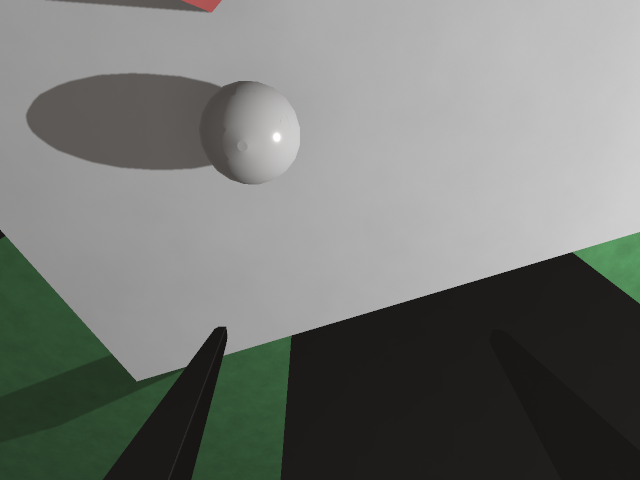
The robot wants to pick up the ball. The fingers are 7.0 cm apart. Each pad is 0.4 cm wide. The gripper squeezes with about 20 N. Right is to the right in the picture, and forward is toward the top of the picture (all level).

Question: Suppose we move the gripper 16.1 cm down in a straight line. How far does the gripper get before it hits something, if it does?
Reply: About 12.0 cm
